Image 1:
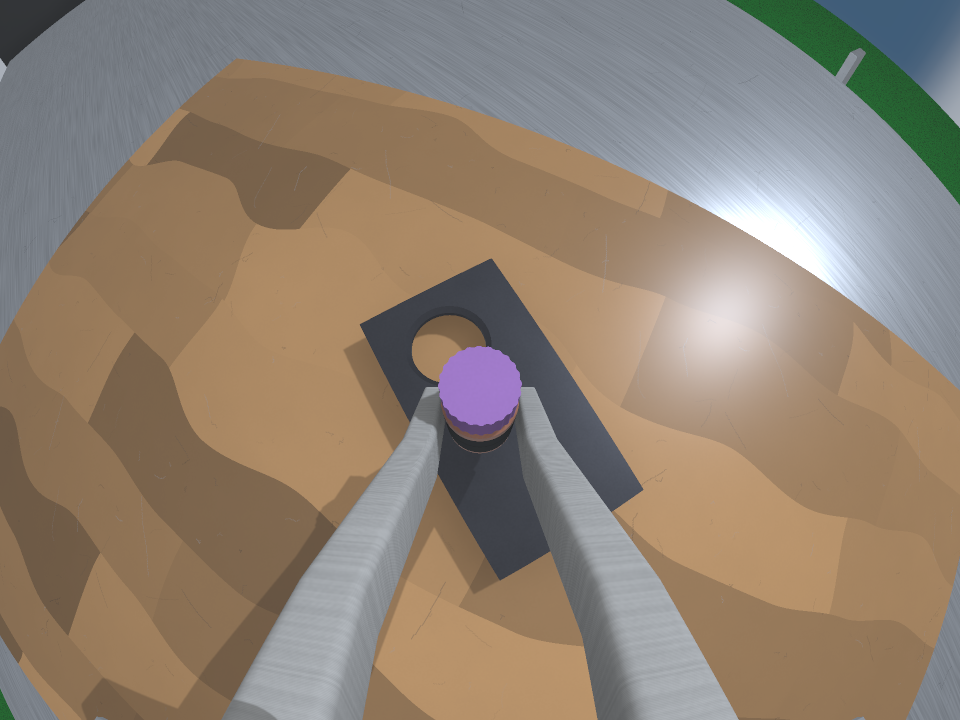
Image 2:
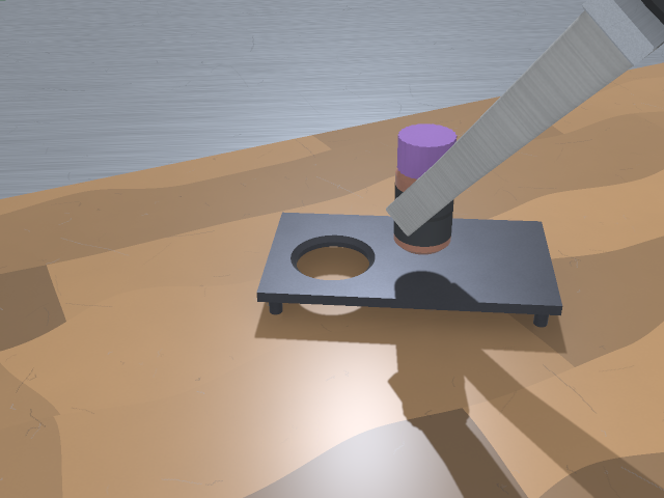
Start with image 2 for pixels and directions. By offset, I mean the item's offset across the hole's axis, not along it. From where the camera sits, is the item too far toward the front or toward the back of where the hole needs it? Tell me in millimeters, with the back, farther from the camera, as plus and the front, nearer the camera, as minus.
-7.0 mm

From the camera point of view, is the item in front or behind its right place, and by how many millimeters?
In front, 7.0 mm

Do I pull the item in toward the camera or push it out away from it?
Push it out away from the camera, 7.0 mm.

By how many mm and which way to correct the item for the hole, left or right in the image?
33.1 mm left

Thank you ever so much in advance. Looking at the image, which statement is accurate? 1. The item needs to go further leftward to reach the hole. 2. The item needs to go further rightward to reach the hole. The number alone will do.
1
